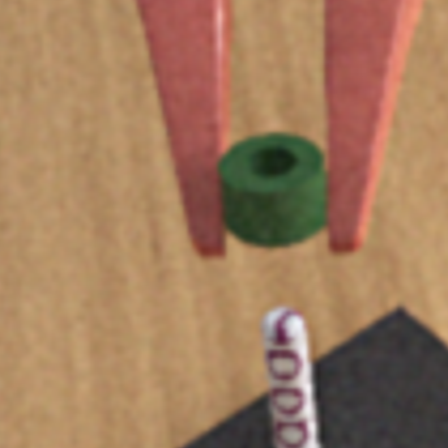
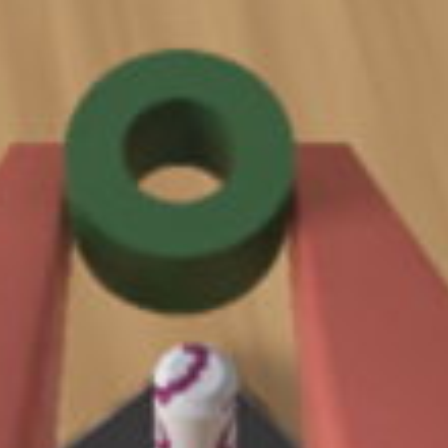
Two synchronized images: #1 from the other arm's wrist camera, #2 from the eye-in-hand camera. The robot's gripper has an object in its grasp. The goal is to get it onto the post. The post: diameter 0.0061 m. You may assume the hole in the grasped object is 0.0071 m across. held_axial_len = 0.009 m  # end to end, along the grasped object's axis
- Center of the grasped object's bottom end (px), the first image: (277,218)
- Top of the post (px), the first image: (281,318)
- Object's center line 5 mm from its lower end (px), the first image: (273,188)
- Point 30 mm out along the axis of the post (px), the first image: (263,165)
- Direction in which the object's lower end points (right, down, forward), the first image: [0.06, 0.80, 0.60]
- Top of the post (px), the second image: (195,372)
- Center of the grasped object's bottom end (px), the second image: (179,215)
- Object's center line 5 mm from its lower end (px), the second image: (179,180)
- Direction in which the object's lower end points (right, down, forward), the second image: [-0.01, 0.57, 0.82]
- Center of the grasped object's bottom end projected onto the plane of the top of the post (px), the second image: (182,372)
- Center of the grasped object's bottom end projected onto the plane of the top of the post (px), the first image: (288,318)

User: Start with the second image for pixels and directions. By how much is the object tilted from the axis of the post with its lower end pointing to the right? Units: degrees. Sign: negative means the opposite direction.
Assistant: 0

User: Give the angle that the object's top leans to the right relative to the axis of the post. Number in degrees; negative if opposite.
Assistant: 0

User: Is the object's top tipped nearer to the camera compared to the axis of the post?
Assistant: Yes

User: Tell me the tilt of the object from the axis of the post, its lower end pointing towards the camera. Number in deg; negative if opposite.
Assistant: -9

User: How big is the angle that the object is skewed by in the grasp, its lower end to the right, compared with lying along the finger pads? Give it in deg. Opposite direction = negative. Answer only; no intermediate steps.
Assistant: 0

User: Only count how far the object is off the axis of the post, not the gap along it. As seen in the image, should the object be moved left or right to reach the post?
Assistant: Right

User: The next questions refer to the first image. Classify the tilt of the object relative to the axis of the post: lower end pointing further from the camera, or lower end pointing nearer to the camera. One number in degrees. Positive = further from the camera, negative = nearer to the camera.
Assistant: -9
